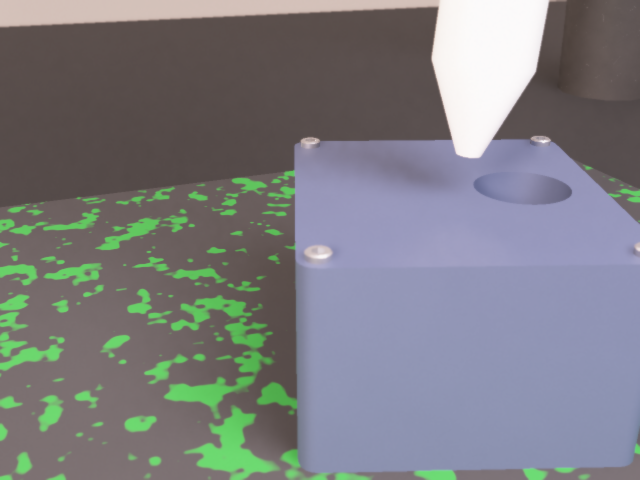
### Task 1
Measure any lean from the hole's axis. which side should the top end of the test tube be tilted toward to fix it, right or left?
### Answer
left
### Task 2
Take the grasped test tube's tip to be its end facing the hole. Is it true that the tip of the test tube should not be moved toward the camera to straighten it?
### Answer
Yes
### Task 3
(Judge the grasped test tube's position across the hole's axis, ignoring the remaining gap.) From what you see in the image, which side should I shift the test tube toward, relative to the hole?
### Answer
The right
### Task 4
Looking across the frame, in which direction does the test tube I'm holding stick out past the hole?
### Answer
To the left.
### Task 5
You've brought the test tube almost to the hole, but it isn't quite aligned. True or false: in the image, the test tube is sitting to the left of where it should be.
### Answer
True
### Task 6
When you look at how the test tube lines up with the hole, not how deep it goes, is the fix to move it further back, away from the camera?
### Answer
Yes
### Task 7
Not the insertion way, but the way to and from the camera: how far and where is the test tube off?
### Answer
12.0 mm too close to the camera
